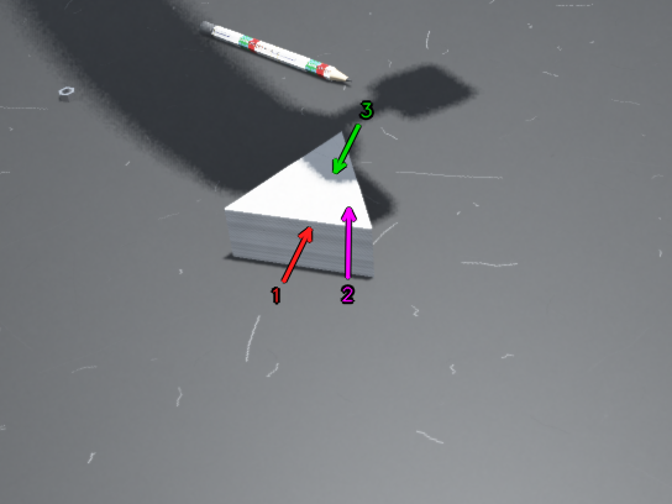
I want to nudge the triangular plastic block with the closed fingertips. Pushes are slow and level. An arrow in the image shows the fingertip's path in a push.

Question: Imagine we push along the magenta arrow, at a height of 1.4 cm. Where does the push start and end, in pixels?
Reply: From [347, 277] to [348, 209]

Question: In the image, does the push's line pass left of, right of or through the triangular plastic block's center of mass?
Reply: Right of it

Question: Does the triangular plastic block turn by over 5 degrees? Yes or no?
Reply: Yes
